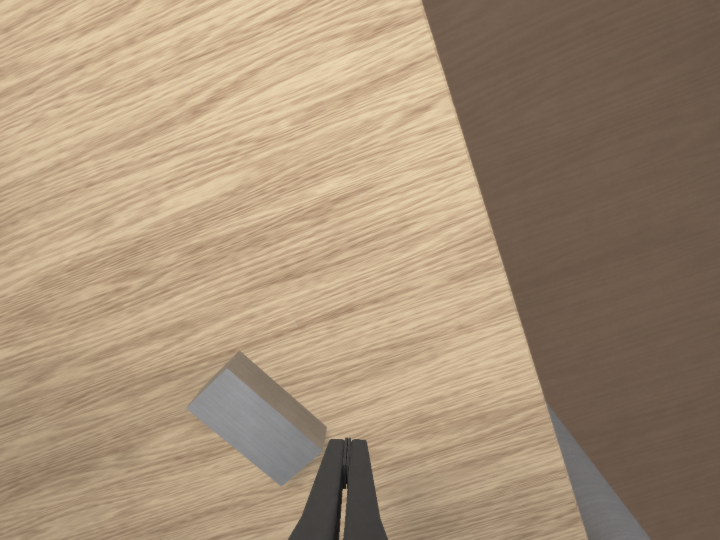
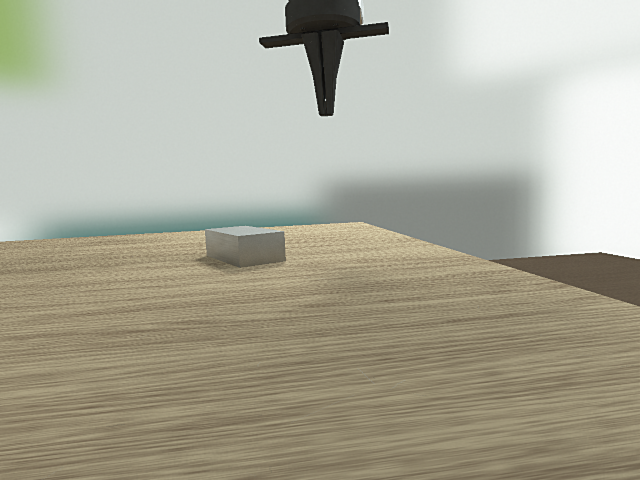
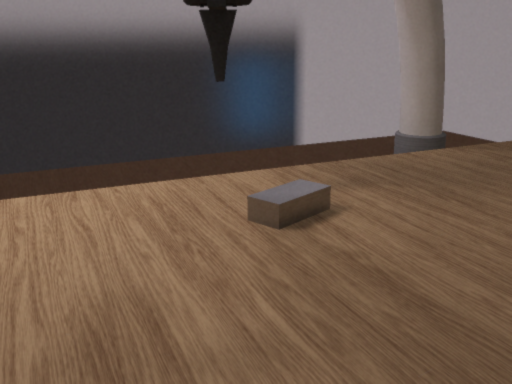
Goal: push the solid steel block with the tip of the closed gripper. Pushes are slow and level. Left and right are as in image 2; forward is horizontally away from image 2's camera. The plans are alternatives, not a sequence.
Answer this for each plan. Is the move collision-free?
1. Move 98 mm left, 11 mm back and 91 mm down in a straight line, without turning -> Yes.
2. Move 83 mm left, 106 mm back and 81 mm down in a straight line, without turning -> Yes.
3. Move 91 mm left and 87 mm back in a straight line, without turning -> Yes.
